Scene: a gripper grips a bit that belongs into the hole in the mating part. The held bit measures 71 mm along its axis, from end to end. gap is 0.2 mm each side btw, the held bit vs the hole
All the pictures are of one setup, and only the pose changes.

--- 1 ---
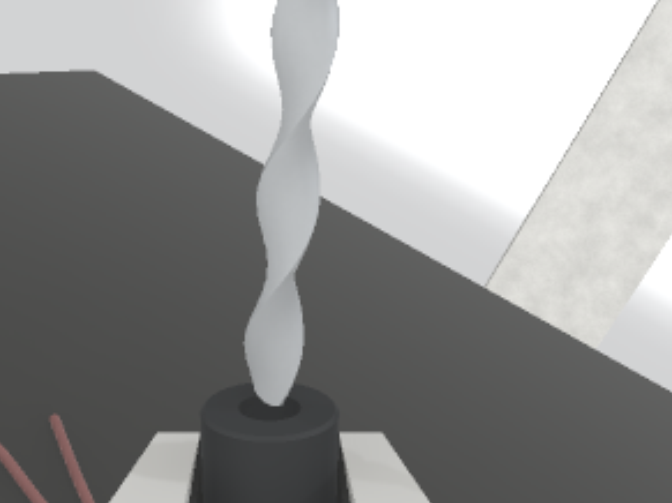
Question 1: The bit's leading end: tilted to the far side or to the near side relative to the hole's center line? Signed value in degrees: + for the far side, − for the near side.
4
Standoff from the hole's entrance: 0 mm

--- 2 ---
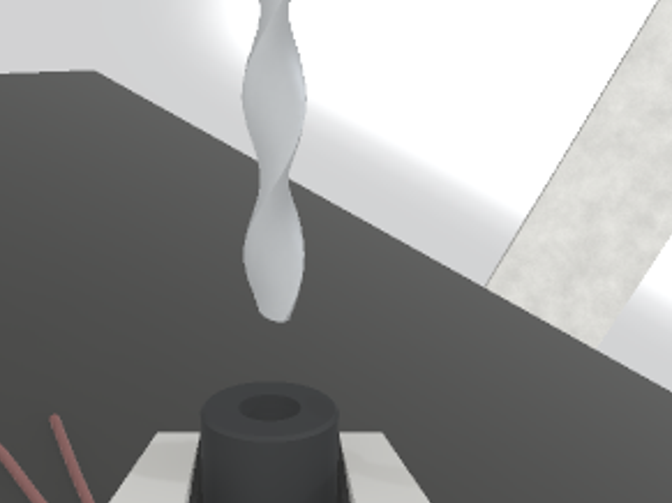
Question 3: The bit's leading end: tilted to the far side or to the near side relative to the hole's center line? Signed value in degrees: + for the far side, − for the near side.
0
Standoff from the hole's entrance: 9 mm

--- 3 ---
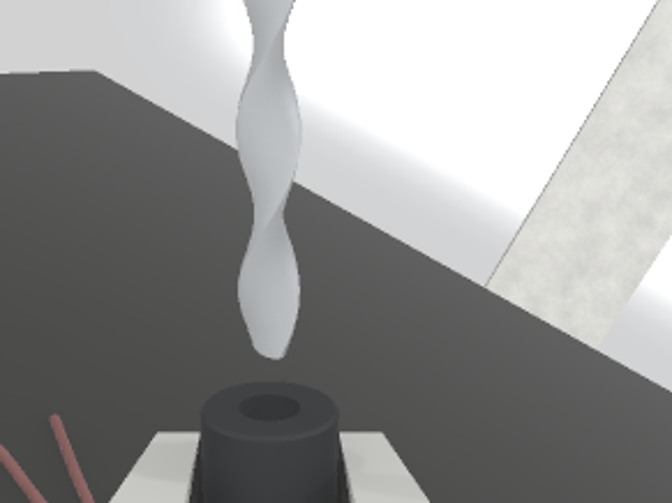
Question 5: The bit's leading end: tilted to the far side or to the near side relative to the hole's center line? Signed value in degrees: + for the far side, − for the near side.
0
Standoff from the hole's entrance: 6 mm

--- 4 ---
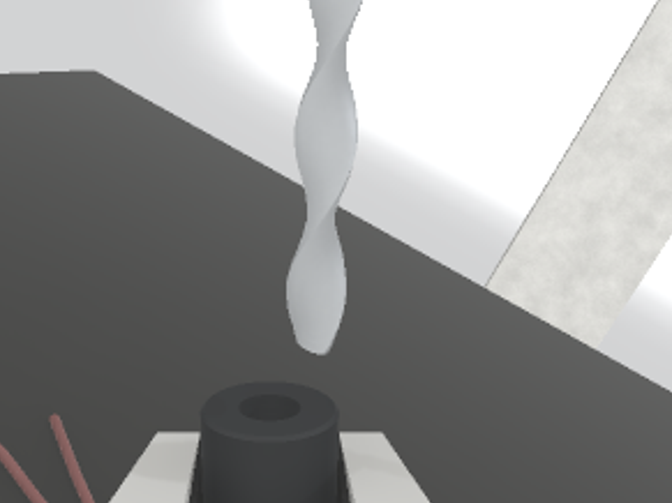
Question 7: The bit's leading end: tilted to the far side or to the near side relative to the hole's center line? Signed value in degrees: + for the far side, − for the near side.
-2
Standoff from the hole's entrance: 6 mm

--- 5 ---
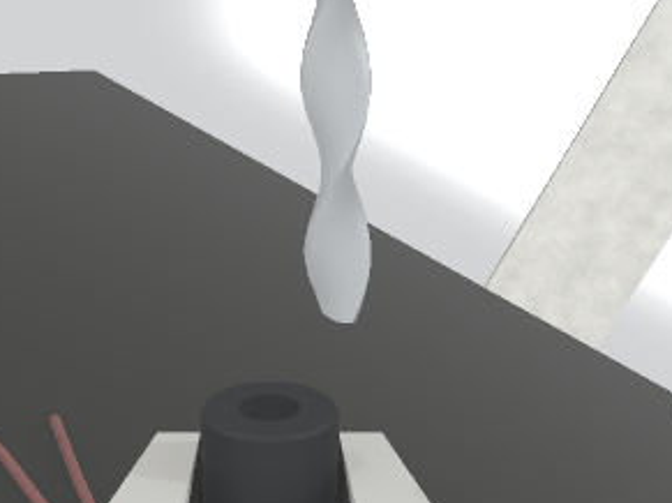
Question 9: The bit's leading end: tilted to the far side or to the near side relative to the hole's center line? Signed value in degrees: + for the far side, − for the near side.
2
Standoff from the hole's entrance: 12 mm
